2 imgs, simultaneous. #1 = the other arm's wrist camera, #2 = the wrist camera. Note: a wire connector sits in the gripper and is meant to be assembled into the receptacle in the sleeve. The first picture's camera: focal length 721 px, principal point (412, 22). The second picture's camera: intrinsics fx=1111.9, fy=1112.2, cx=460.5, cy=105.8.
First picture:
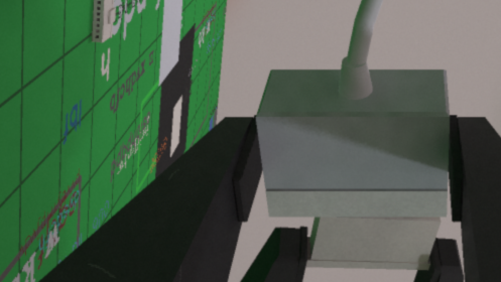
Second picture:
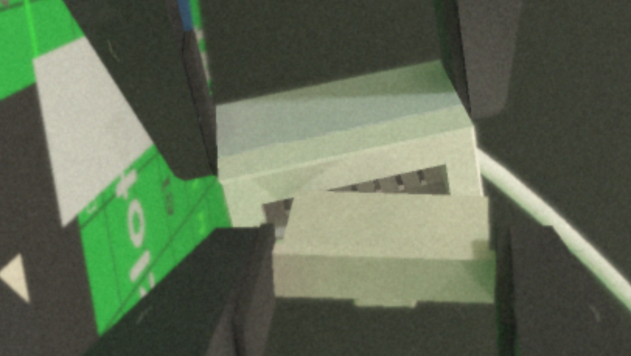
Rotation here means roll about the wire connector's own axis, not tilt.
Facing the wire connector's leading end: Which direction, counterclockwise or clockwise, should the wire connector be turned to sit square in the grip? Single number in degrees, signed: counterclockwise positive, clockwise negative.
-2.5

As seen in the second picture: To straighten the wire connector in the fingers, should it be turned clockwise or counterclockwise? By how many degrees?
Counterclockwise, 2.5 degrees

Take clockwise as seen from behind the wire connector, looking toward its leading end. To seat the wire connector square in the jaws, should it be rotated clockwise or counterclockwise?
Counterclockwise

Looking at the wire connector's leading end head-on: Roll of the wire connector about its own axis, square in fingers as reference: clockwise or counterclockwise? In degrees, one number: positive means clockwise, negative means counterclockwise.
-2.5
